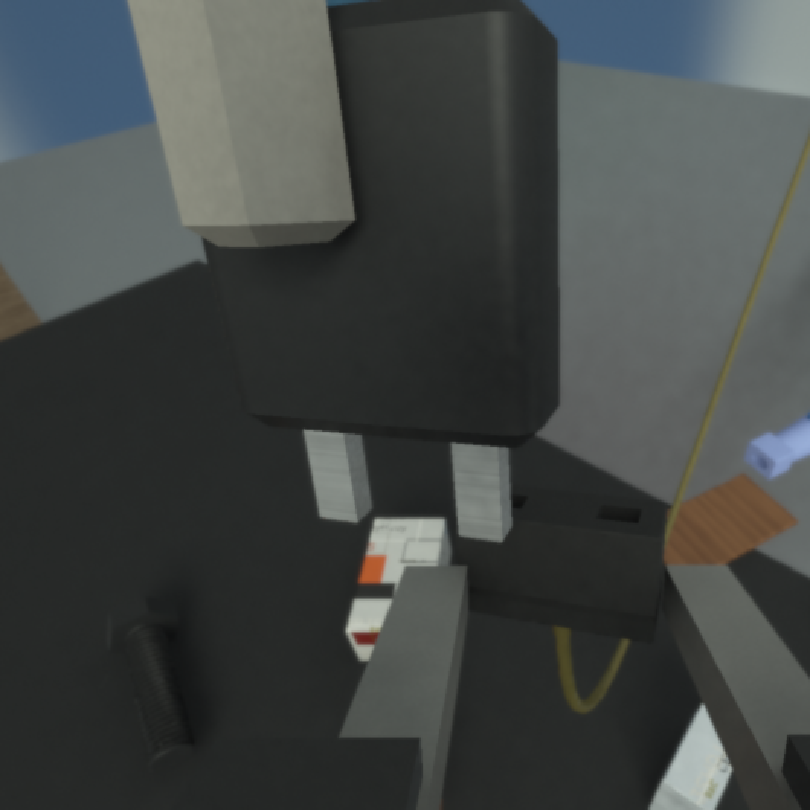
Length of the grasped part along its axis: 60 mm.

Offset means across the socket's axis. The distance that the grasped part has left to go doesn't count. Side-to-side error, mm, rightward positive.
-24 mm
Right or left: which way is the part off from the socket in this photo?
It's off to the left.
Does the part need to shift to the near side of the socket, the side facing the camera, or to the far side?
far
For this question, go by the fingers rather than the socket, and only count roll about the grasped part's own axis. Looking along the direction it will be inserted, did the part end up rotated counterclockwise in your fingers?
Yes
